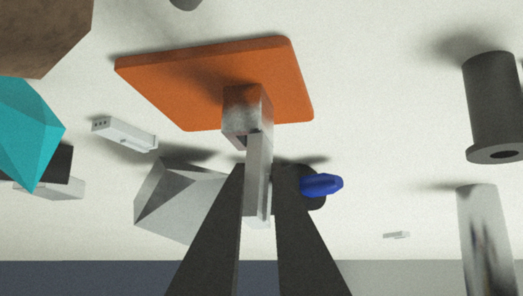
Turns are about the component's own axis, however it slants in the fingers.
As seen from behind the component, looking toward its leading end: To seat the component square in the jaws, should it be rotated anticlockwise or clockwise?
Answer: clockwise

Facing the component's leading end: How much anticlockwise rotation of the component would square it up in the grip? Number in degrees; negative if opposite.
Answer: 19.1

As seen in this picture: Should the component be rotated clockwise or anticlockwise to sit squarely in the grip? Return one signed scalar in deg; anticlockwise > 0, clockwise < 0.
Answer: -19.1
